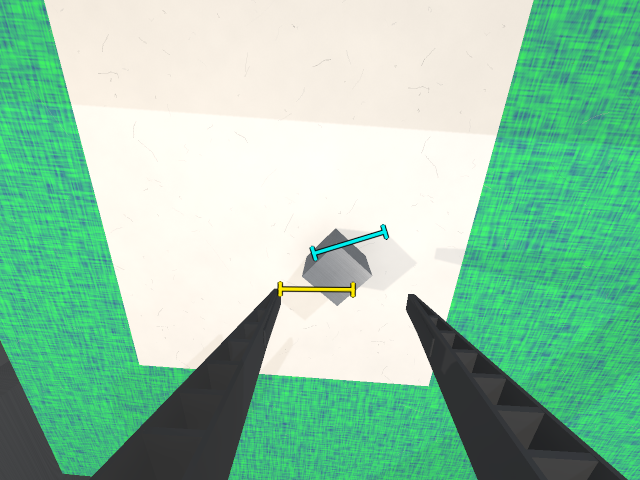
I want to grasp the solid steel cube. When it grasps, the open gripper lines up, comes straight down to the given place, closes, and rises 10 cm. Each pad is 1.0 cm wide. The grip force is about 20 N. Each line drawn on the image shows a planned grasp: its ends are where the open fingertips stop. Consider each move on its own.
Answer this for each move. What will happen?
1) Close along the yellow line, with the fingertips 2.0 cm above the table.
It slips out as the fingers close.
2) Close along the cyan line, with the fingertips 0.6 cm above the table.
A finger hits the solid steel cube on the way in.
